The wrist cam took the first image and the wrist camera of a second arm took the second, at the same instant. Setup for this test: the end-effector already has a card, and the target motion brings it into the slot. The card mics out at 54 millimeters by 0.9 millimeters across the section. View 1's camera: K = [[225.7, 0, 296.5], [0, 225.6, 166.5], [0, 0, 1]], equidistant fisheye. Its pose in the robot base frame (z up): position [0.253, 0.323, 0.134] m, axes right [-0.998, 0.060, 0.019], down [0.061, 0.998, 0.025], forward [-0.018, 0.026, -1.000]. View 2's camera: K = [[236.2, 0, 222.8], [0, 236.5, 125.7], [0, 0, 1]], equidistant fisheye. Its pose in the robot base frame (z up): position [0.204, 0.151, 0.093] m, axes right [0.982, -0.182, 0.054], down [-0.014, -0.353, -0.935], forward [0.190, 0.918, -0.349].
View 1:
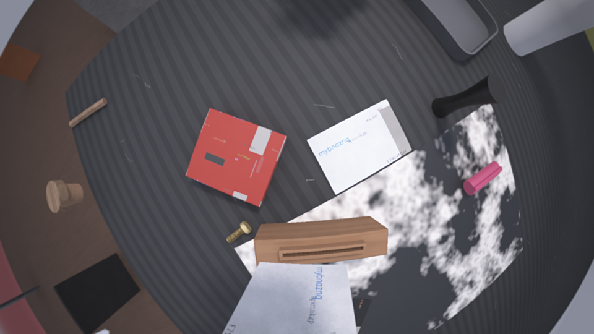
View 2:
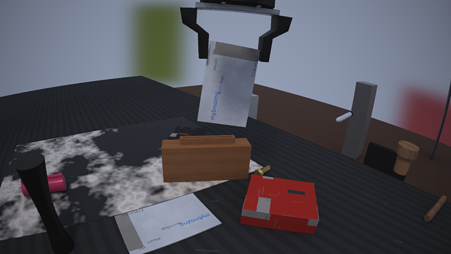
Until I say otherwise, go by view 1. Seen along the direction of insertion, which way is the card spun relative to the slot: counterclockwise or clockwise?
It's spun clockwise.
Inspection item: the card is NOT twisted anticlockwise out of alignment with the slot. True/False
True
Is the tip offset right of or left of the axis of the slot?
Left
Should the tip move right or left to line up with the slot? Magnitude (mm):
Right, 15 mm
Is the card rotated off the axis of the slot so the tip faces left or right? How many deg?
Right, 8.3 deg
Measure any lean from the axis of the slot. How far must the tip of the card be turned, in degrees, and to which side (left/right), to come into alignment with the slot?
8.3 degrees, left
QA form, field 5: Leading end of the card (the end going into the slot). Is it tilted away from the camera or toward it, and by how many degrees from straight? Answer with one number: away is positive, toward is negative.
-3.9°
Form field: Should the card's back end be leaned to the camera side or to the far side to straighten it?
The back end should be leaned 3.9° to the camera side.
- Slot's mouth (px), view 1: [323, 252]
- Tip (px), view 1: [302, 264]
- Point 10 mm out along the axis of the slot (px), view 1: [325, 258]
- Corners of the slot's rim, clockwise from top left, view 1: [282, 253], [363, 246], [363, 250], [282, 257]
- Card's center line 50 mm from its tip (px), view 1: [292, 321]
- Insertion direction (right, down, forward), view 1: [-0.02, -0.02, 1.00]
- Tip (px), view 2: [221, 124]
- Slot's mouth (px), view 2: [207, 136]
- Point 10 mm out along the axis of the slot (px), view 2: [207, 128]
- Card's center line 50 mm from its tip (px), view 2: [229, 78]
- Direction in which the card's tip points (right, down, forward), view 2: [-0.17, 0.96, 0.24]
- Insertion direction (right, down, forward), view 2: [-0.05, 0.94, 0.35]
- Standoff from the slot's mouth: 14 mm
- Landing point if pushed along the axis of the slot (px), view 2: [221, 136]
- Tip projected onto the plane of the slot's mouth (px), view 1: [301, 255]
